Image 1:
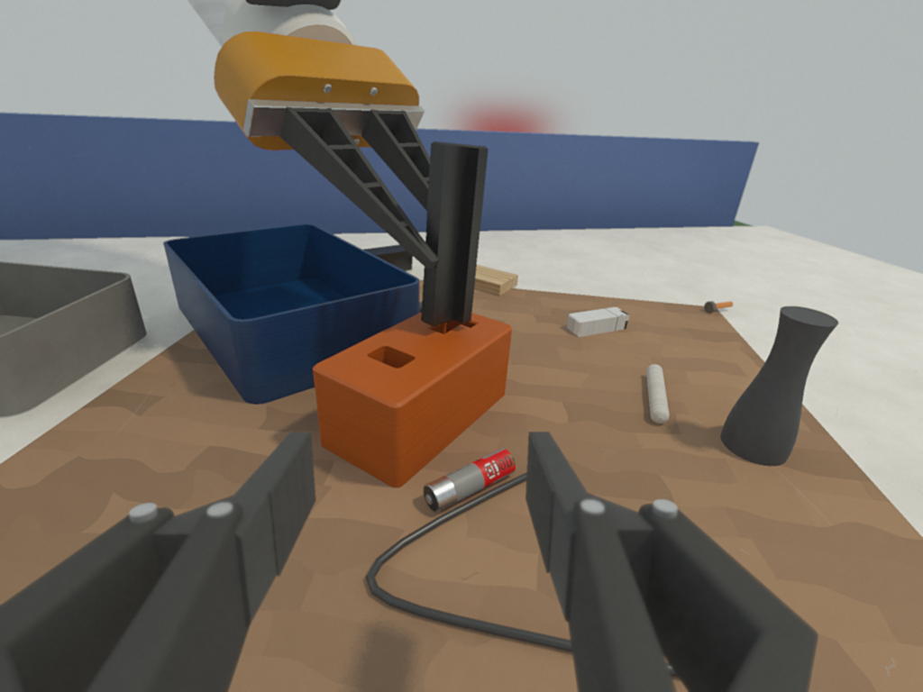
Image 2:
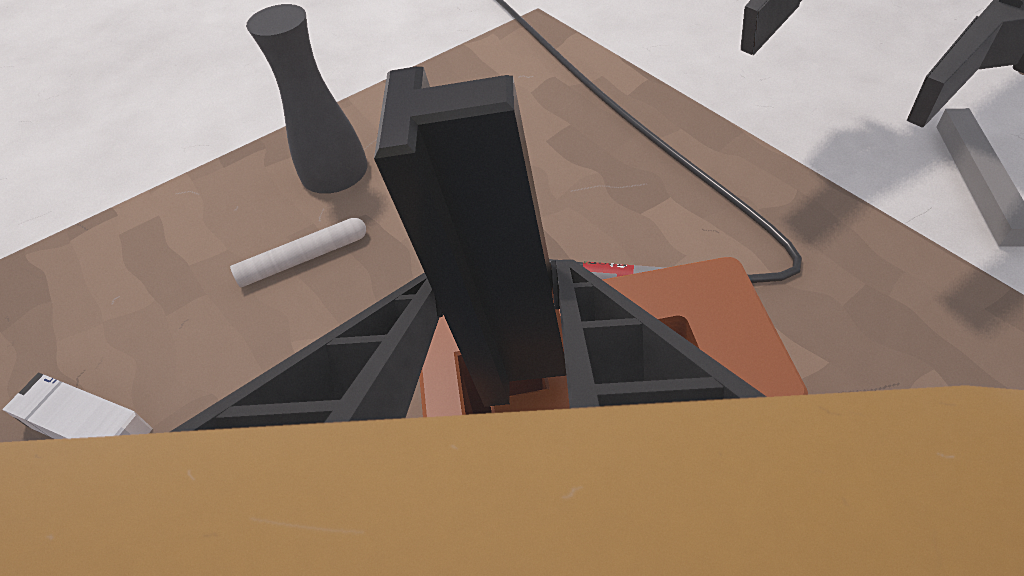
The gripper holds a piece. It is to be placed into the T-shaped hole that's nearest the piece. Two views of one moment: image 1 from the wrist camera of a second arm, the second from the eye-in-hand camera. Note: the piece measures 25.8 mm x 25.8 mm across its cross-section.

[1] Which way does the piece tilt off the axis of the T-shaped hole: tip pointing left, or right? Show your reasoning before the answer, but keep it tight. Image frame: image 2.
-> Tip at [526, 366]
50 mm back along its center line: [496, 267]
If it were straight, that would be at [513, 260]
The difference has a component of 17.7 px left
At about 3.99 px/mm, that's 17.7 / 3.99 = 4.4 mm
Its upper end leans asin(4.4 / 50) = 5° that way, so its tip points right
=> Right

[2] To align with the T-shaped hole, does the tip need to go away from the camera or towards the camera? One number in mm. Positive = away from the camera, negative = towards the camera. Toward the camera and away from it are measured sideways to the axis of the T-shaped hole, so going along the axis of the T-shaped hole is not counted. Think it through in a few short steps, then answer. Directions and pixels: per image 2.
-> Image 2: tip at [526, 366], T-shaped hole at [502, 380]
Image 1: tip at [441, 320], T-shaped hole at [448, 324]
Let g be the gap along the axis, d the offset away from image 2's camera, and s the offset to the right in image 2
s ≈ 8.0 mm
In image 2 it looks 2.8 mm out along the axis: 0.52 g + 0.85 d - 0.03 s = 2.8
In image 1 it looks 2.0 mm out along the axis: 0.9 g - 0.25 d - 0.34 s = 2.0
Solving: g = 5.3 mm, d = 0.3 mm
=> -0.3

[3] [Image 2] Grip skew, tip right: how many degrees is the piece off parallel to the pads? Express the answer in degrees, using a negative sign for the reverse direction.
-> 5

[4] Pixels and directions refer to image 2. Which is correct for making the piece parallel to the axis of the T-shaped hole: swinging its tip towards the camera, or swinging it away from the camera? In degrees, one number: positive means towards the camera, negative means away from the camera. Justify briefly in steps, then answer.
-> Tip at [526, 366]
50 mm back along its center line: [496, 267]
If it were straight, that would be at [513, 260]
The difference has a component of 3.4 px towards the camera
At about 3.0 px/mm, that's 3.4 / 3.0 = 1.1 mm
Its upper end leans asin(1.1 / 50) = 1° that way, so its tip points away from the camera
=> 1

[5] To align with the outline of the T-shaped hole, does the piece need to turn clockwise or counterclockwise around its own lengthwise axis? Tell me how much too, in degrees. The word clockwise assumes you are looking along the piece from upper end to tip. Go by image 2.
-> Counterclockwise, 9°

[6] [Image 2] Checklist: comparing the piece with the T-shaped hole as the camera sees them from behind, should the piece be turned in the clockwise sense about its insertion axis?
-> No
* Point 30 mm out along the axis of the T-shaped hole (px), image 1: [450, 279]
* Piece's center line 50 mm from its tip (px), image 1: [447, 239]
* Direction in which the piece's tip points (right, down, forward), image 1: [-0.09, 0.92, 0.39]
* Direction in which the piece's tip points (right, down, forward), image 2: [0.17, 0.59, 0.79]
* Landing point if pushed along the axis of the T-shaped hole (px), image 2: [527, 375]
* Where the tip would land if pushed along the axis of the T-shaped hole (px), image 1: [441, 328]

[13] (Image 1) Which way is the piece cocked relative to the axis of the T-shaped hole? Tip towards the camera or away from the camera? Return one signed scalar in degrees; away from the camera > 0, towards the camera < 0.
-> -5

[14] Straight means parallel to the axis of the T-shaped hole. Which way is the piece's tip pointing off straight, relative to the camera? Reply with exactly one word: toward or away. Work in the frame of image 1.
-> toward

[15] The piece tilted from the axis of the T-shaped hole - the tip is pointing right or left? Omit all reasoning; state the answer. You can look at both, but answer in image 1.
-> Left

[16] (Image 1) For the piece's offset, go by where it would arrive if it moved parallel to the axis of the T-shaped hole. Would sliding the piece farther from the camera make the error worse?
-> No

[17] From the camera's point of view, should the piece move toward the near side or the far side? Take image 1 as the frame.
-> Toward the far side.
